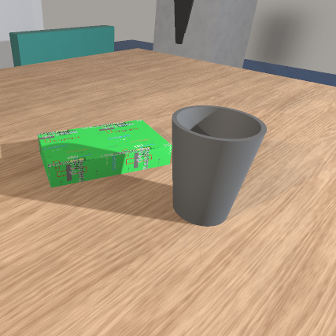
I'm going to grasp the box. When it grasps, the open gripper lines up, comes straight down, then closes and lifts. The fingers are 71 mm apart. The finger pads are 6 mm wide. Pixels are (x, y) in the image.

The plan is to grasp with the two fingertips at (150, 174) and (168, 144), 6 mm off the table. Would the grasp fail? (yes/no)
yes
